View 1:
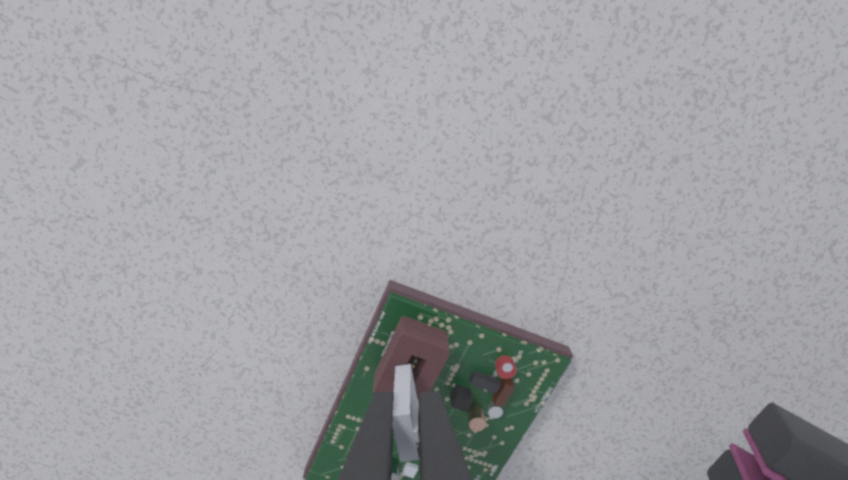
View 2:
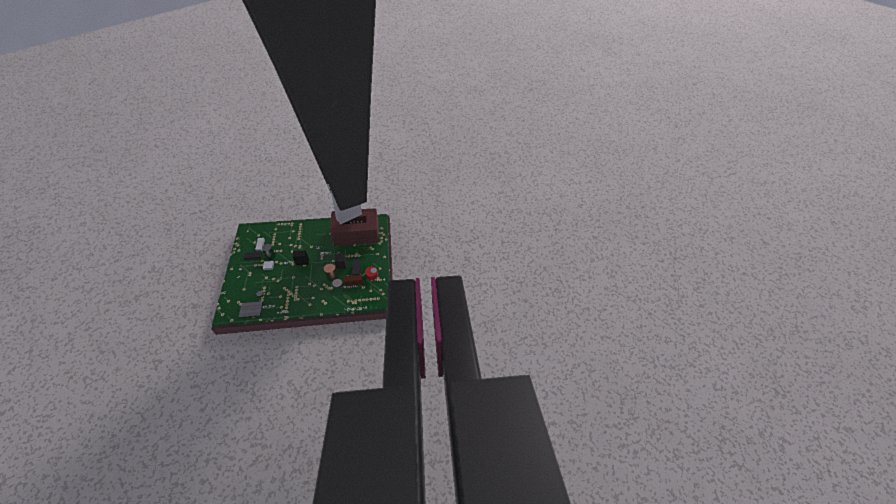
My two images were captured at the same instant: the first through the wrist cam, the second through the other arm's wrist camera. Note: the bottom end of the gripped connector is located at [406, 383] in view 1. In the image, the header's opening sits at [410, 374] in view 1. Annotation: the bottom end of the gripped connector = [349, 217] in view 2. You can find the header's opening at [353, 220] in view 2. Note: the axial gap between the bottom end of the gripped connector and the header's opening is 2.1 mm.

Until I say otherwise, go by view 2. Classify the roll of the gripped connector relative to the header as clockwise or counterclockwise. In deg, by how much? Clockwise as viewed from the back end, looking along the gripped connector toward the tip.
32 deg counterclockwise
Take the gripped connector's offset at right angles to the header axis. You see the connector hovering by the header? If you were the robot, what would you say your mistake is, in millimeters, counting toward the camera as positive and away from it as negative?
-0.8 mm
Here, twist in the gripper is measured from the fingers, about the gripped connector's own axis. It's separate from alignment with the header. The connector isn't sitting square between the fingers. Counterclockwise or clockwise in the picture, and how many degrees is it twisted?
Counterclockwise, 10°
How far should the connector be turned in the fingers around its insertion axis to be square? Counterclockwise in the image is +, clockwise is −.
-10°
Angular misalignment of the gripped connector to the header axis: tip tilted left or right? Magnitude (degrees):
3 deg left
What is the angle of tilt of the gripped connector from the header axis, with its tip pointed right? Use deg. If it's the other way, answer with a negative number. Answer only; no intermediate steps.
-3
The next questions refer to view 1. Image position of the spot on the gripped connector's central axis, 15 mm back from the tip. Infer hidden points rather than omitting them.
[405, 414]
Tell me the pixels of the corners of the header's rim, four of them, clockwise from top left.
[411, 354], [426, 360], [409, 393], [394, 388]
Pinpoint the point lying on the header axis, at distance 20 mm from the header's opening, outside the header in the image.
[410, 419]
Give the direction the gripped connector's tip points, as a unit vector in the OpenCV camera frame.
[0.00, -0.33, 0.94]
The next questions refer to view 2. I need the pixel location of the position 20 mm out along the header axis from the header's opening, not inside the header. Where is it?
[347, 193]
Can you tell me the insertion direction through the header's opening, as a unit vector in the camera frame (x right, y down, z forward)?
[-0.03, 0.62, 0.78]
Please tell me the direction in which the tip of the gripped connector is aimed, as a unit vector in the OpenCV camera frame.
[-0.07, 0.65, 0.76]
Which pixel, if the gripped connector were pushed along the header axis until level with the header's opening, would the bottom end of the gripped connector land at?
[350, 219]
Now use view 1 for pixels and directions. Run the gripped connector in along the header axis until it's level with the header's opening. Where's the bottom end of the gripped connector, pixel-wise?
[406, 379]
